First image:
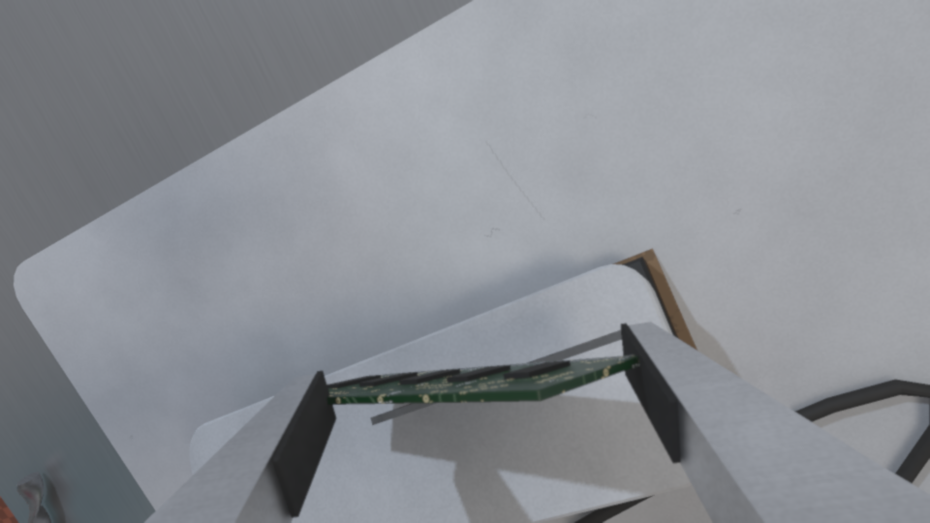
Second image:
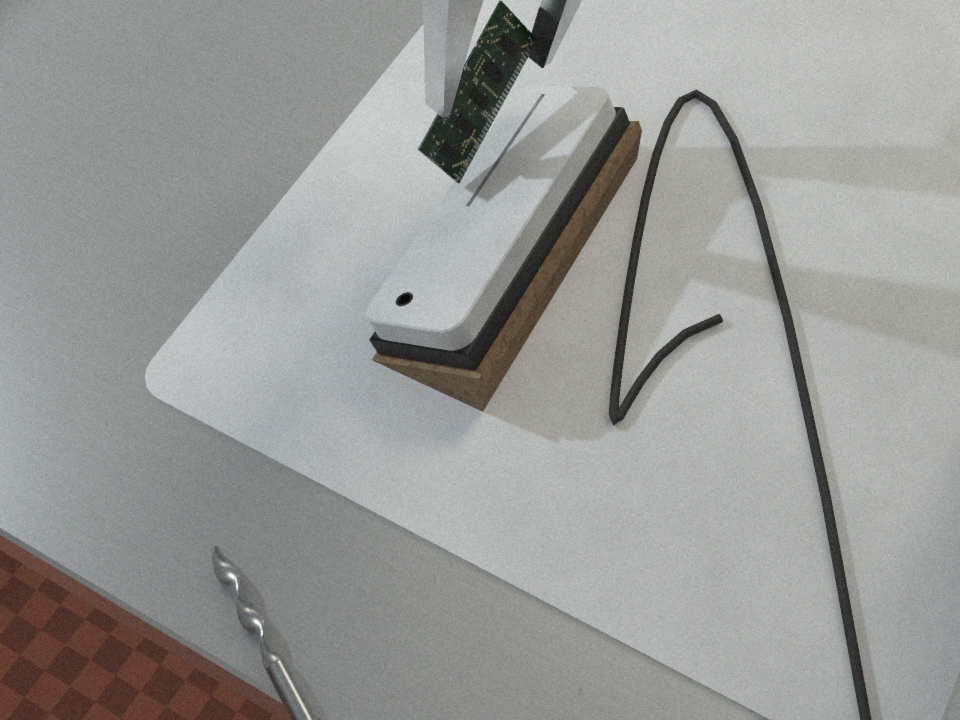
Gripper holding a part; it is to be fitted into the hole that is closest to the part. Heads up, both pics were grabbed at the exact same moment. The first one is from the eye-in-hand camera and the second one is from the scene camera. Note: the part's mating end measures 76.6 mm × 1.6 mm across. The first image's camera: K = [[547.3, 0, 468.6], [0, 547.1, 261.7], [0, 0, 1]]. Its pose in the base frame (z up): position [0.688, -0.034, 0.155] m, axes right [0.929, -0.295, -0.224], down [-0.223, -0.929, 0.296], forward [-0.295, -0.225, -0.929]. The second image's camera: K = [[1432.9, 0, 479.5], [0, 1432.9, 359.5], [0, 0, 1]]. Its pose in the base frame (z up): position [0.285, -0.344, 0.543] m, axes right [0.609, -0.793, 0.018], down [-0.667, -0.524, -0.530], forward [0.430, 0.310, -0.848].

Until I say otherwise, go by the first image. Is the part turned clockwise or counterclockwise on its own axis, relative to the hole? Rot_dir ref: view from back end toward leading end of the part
clockwise
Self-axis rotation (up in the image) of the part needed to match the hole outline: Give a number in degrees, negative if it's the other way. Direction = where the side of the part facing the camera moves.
13
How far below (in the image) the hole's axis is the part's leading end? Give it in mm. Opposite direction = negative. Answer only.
-2
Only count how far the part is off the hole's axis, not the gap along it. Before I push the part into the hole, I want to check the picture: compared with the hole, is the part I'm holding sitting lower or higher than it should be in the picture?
higher
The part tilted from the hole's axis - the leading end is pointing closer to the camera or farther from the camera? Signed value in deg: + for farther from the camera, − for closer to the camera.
-21
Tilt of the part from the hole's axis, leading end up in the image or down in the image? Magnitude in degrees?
up, 3 degrees
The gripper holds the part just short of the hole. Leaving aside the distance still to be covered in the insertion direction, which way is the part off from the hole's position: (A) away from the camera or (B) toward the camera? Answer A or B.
B
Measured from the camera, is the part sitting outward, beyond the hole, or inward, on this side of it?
Inward
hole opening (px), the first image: (491, 379)
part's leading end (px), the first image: (490, 369)
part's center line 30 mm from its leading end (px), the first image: (386, 396)
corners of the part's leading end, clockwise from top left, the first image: (389, 373), (637, 354), (639, 363), (390, 379)
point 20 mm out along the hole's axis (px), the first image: (459, 386)
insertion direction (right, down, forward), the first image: [0.40, 0.12, 0.91]
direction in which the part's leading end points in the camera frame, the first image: [0.68, -0.02, 0.73]
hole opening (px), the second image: (506, 148)
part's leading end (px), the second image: (497, 111)
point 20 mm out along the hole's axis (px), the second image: (490, 115)
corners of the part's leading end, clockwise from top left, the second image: (533, 42), (536, 43), (461, 180), (458, 179)
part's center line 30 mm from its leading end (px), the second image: (463, 78)
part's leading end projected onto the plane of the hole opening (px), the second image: (510, 138)
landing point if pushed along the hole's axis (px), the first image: (513, 365)
